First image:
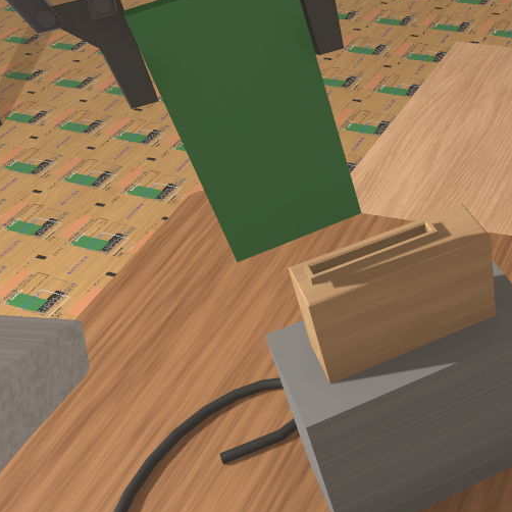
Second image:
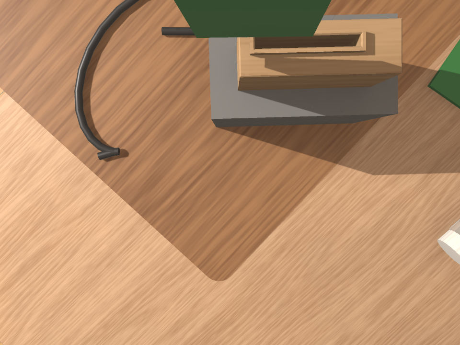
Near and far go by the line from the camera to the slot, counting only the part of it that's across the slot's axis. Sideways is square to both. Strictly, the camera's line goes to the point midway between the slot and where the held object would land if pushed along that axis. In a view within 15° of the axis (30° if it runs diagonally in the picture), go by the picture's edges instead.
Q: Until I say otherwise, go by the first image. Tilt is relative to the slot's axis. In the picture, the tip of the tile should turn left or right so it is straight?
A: left
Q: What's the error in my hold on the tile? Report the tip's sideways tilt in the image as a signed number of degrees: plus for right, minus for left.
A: 4°
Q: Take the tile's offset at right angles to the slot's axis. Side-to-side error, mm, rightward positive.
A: -26.1 mm
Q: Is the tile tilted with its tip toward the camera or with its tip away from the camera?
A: It's tilted 2° with its tip away from the camera.
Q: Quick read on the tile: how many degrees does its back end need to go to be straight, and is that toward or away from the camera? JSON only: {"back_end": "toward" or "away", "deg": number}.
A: {"back_end": "away", "deg": 2}
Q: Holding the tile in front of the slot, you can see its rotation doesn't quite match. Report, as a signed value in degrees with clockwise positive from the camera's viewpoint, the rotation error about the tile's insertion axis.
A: +2 degrees
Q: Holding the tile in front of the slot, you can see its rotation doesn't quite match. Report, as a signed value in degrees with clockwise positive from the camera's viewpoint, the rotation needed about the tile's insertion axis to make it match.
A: -2 degrees
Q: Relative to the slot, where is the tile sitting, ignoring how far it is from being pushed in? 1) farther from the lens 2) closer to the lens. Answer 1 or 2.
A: 2
